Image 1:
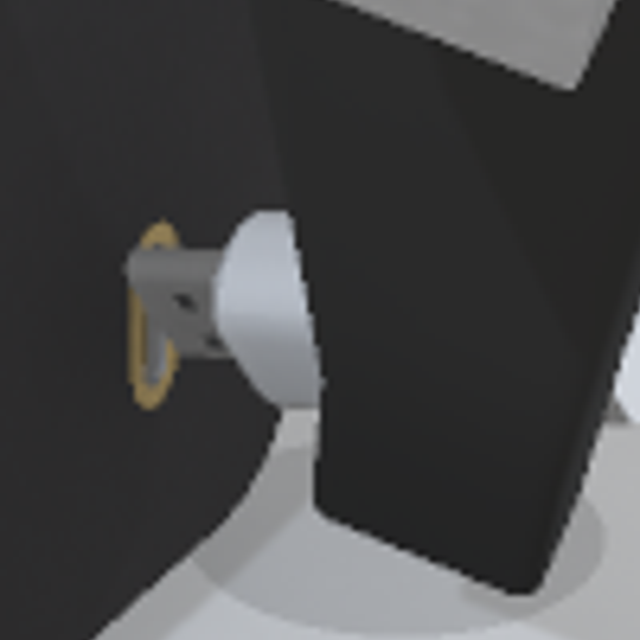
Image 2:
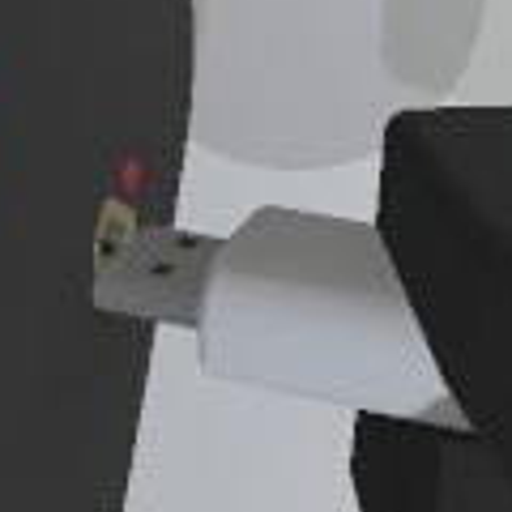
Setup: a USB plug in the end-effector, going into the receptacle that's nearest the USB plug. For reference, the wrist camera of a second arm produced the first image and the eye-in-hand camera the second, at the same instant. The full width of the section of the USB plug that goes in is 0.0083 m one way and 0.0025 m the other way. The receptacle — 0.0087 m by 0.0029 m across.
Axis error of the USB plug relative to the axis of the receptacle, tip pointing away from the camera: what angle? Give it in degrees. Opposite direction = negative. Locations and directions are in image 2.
10
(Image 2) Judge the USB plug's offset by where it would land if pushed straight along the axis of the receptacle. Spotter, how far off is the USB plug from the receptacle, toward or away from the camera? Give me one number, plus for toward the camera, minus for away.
+1.6 mm
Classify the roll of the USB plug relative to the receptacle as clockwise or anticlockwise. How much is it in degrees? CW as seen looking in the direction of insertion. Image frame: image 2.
anticlockwise, 32 deg
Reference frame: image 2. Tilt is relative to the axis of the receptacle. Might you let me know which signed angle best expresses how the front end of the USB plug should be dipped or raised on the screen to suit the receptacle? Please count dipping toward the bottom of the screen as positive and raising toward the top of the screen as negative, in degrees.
+3°
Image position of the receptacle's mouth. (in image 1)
(154, 315)
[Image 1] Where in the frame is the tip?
(158, 300)
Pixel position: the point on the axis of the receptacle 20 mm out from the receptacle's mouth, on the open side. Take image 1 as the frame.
(483, 388)
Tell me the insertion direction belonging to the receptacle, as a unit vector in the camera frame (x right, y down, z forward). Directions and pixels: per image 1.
[-0.90, -0.17, 0.39]
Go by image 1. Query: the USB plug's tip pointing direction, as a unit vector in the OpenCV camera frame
[-0.86, -0.04, 0.50]
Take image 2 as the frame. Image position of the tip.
(120, 264)
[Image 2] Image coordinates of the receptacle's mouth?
(115, 246)
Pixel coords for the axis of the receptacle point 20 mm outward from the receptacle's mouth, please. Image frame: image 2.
(457, 291)
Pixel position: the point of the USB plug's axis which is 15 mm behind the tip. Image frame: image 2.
(369, 315)
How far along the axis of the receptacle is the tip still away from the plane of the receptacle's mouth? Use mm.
0.8 mm
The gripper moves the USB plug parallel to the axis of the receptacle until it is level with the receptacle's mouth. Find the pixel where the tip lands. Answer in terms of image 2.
(106, 262)
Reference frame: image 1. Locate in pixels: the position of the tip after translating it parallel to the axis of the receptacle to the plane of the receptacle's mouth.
(145, 297)
